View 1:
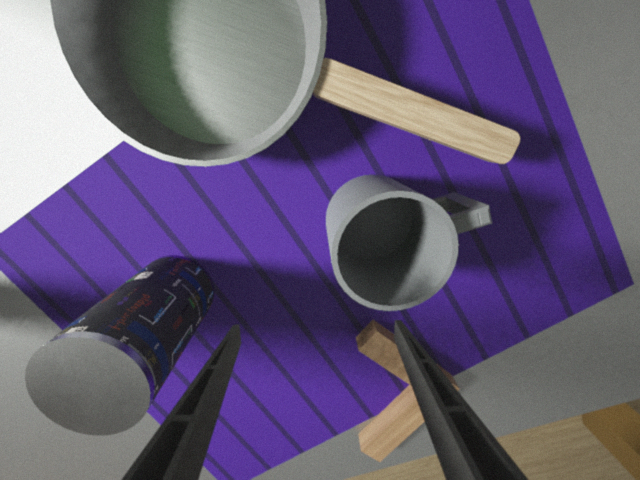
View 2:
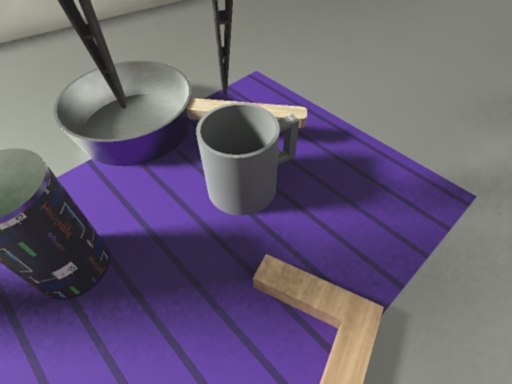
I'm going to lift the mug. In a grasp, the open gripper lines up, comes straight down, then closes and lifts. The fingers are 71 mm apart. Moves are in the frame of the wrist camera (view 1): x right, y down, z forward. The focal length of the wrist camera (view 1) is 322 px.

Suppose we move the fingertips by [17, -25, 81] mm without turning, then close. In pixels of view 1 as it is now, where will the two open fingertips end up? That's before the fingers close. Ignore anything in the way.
[291, 265] and [391, 263]

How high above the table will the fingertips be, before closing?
55 mm

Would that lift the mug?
Yes

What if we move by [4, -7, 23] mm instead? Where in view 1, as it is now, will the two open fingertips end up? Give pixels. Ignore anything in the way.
[257, 308] and [391, 305]

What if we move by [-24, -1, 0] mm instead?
[188, 332] and [342, 327]
